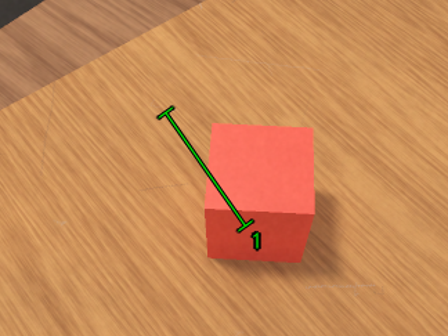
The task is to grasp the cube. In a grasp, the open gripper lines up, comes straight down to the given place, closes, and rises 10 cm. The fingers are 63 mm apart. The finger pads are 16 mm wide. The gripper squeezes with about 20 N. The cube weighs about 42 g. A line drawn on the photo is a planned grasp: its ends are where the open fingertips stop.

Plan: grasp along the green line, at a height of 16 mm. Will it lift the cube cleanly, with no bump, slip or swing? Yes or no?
No
